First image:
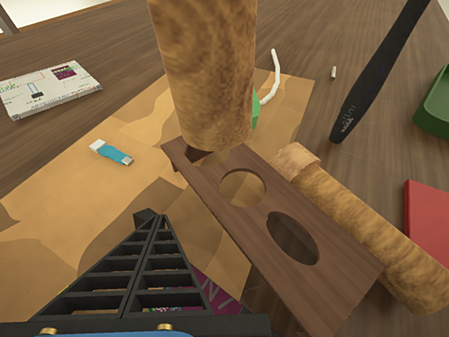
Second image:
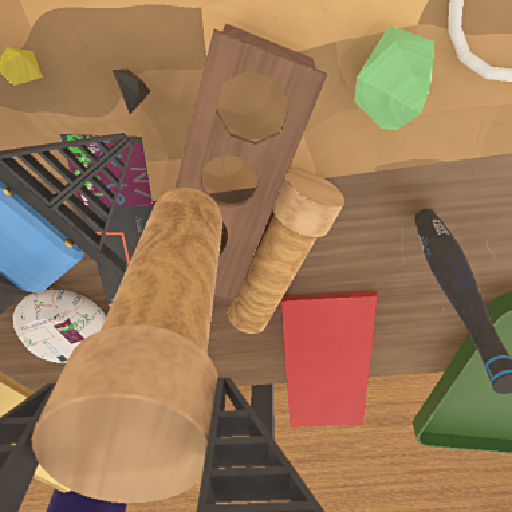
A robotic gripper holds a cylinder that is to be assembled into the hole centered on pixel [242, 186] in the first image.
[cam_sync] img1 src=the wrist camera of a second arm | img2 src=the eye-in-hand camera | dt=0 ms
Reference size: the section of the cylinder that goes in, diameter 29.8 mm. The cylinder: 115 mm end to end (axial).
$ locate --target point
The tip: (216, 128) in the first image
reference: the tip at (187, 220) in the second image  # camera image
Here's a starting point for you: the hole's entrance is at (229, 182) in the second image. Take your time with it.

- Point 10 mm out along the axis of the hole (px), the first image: (244, 177)
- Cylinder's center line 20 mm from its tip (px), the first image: (211, 81)
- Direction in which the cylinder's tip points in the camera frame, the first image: [0.06, 0.68, 0.73]
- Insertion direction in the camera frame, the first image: [-0.01, 0.62, 0.78]
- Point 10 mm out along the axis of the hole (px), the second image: (227, 191)
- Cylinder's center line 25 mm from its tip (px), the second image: (180, 249)
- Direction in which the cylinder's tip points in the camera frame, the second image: [-0.06, -0.55, 0.83]
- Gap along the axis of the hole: 0.0541 m
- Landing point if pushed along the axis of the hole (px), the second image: (202, 164)
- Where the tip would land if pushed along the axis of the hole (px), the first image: (218, 193)

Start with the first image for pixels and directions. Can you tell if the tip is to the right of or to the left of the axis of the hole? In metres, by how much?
0.0154 m left

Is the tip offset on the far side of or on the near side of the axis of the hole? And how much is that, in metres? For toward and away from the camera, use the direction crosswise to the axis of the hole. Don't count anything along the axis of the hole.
0.0067 m to the near side

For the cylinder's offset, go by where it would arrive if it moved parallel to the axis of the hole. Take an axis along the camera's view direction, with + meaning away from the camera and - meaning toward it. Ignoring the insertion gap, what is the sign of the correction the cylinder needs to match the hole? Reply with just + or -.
+

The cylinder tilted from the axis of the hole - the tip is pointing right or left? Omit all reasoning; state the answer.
Right

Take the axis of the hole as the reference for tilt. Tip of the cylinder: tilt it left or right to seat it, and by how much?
Left by 4°

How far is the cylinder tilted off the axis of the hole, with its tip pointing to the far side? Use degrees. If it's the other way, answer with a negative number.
-4

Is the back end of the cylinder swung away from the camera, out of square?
Yes

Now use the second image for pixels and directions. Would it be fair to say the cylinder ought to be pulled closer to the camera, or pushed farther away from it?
pushed

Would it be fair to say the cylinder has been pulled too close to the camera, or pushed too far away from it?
pulled
